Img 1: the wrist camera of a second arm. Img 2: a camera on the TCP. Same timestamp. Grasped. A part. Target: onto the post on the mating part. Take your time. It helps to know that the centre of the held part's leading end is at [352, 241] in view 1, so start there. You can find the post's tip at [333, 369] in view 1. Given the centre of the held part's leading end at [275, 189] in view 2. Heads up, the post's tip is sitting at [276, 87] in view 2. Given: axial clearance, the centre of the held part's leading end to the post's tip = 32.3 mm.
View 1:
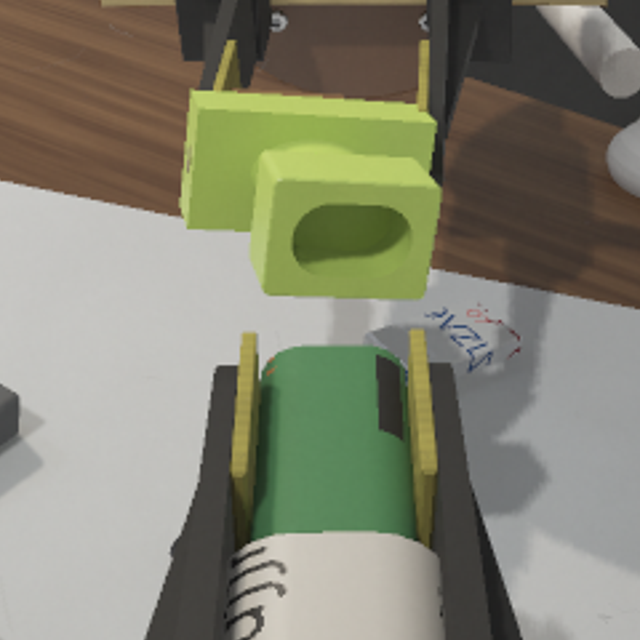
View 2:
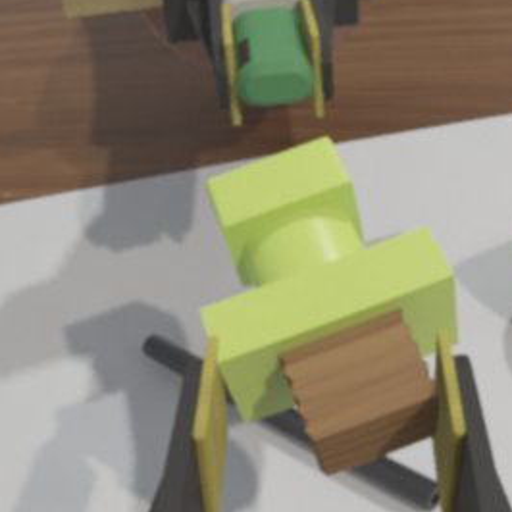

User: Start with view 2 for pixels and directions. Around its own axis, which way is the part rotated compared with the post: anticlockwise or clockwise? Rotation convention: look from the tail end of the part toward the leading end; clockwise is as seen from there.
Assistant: Anticlockwise

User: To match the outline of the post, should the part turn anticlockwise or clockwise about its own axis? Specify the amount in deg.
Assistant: Clockwise, 10°

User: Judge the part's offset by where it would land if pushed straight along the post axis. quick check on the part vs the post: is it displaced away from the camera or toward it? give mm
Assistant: away from the camera, 4 mm

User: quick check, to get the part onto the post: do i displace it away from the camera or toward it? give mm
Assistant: toward the camera, 4 mm

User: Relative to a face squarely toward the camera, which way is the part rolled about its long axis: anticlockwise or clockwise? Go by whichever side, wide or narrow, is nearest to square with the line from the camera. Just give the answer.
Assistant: Clockwise

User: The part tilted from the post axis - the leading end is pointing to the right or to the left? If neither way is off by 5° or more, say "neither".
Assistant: Left

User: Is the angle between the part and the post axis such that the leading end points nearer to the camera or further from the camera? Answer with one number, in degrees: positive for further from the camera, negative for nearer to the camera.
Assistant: -12

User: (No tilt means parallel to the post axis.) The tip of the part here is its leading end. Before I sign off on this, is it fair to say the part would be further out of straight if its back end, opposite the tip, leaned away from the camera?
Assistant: Yes

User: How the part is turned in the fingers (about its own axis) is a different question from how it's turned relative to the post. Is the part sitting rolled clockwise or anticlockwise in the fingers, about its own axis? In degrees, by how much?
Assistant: Anticlockwise, 8°

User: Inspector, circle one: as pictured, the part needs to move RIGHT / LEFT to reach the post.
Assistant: Right

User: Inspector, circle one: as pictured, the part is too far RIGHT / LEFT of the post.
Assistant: Left

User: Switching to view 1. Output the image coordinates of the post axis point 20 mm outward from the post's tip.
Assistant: [332, 270]

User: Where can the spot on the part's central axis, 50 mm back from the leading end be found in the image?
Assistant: [287, 133]

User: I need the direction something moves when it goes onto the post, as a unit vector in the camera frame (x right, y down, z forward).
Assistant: [-0.10, 0.51, -0.85]

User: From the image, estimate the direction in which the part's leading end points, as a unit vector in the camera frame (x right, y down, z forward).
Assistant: [0.09, 0.32, -0.94]

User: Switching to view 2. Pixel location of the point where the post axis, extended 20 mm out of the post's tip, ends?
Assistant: [284, 136]

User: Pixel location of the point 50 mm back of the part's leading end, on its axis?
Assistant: [370, 413]

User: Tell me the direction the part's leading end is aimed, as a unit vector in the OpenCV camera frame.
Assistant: [-0.26, -0.69, 0.67]

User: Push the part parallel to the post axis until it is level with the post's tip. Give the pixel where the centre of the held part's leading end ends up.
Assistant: [264, 104]

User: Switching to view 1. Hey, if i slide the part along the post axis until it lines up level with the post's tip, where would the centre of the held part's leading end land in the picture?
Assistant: [357, 394]

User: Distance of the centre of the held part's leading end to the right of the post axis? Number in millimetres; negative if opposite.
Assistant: 3

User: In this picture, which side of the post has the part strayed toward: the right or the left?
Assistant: It has strayed toward the right.
